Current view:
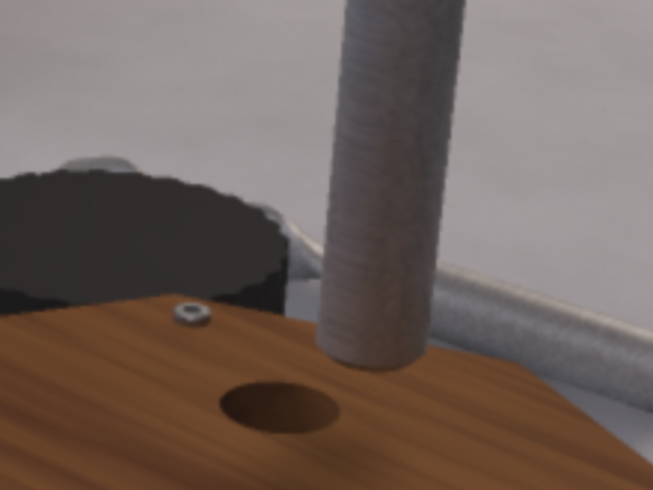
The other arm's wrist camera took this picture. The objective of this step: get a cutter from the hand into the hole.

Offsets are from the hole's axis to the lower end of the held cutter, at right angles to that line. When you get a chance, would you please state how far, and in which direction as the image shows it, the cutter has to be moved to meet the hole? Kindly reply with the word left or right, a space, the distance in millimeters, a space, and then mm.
left 8.3 mm
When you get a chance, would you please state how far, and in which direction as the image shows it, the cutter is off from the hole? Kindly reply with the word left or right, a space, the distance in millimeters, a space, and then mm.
right 8.3 mm
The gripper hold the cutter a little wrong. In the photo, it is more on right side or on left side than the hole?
Right side
